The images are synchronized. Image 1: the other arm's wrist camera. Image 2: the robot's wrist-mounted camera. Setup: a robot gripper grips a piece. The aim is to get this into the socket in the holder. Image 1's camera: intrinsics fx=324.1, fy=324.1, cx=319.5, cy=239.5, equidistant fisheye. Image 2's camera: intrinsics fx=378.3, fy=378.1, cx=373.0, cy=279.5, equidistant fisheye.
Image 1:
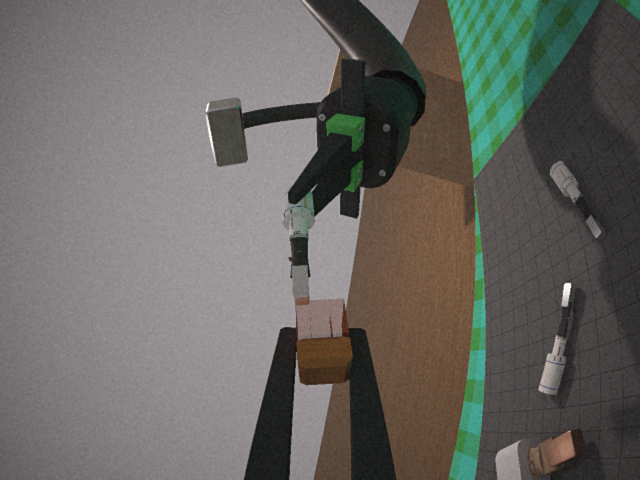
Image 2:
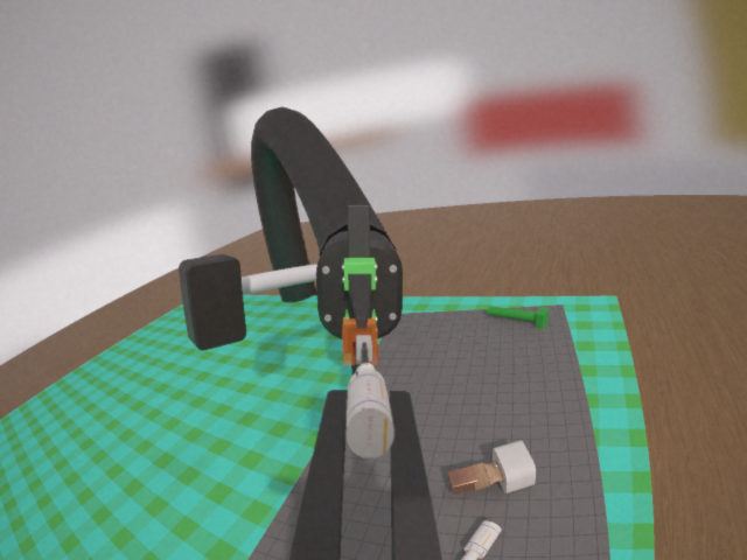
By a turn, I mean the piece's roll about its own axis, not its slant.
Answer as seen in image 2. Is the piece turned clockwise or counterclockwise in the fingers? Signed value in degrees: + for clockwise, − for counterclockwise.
0
